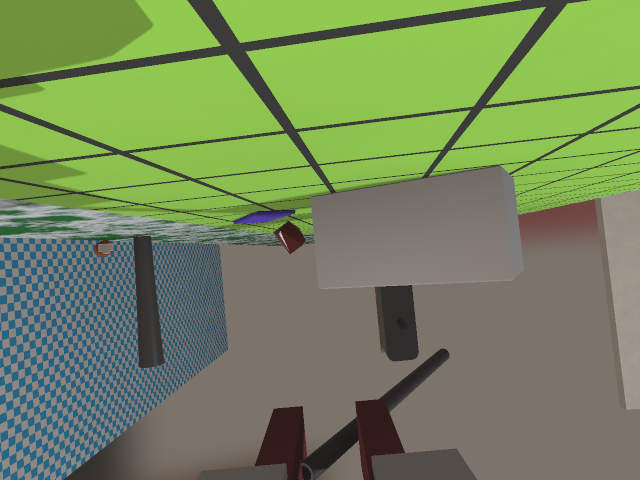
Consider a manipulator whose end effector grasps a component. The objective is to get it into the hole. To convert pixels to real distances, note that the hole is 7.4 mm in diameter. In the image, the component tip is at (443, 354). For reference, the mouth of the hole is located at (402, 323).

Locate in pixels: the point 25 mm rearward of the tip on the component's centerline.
(426, 369)
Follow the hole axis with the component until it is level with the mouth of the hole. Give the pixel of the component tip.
(415, 329)
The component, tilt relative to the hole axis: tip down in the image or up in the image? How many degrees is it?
5° up
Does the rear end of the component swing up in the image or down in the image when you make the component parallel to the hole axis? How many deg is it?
5° up
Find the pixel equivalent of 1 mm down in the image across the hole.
1.5
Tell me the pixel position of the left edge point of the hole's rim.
(396, 323)
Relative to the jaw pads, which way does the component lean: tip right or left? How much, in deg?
34° right
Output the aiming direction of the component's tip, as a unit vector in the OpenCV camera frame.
[0.56, -0.05, 0.83]
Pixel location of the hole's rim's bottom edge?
(402, 328)
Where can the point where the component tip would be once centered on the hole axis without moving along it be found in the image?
(425, 345)
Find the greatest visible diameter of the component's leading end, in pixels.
13
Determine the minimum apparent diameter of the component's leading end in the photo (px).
11
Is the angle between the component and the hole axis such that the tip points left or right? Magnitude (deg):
33° right
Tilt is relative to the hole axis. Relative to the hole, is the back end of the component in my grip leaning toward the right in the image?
No
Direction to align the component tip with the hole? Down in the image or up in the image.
up
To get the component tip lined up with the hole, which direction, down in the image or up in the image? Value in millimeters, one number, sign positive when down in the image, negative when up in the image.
-4.4
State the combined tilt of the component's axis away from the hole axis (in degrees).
34
